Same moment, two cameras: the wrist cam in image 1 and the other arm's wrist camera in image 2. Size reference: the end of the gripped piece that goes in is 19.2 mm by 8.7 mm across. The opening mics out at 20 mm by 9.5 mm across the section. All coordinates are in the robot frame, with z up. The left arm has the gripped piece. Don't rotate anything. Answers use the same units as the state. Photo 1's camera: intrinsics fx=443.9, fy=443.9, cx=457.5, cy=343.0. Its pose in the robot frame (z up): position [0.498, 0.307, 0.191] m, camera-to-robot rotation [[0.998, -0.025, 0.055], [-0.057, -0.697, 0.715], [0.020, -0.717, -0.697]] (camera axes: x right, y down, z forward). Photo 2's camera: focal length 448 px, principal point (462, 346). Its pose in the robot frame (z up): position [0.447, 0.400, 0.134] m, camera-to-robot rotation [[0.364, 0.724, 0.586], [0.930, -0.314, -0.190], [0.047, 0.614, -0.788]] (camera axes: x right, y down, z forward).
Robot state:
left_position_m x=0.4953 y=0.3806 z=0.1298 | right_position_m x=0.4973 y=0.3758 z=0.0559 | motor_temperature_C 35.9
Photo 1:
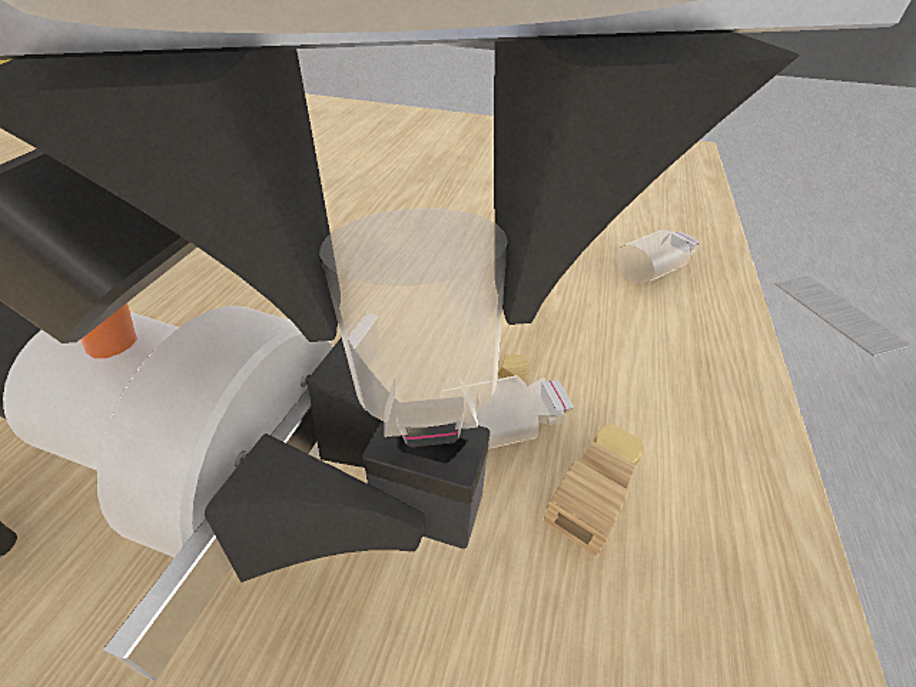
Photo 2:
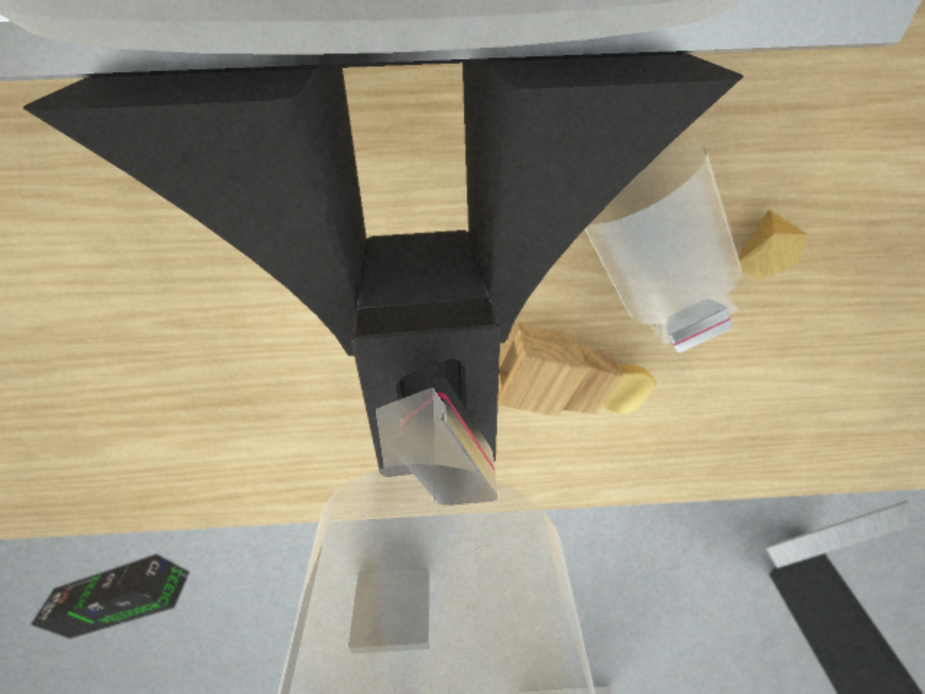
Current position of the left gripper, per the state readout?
x=0.4953 y=0.3806 z=0.1298
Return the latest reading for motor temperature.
35.9 C
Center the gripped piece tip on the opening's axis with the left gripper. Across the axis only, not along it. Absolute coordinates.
x=0.4943 y=0.3791 z=0.1299
